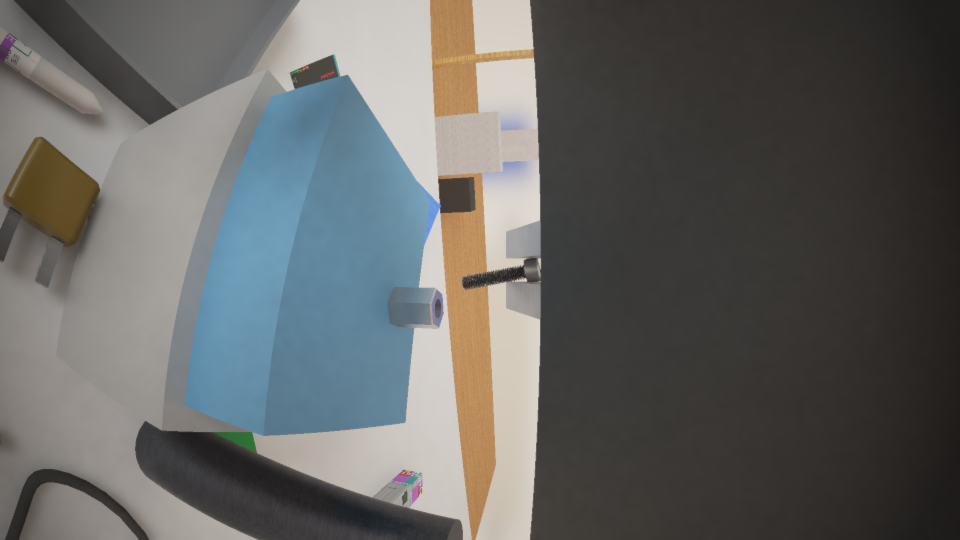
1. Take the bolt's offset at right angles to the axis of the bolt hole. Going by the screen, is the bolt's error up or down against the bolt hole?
The error is up on the screen.

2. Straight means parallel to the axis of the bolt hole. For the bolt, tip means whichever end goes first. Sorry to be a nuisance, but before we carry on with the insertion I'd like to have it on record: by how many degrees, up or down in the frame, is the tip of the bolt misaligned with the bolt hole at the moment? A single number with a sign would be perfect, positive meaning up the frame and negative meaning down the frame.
-11°

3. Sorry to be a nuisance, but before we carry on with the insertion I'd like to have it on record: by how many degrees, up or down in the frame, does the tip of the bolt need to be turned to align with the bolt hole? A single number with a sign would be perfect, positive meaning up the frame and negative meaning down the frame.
+11°

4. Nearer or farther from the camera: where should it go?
nearer

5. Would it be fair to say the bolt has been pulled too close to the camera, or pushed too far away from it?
pushed

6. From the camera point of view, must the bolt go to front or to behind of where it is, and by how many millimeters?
To front, 14.1 mm
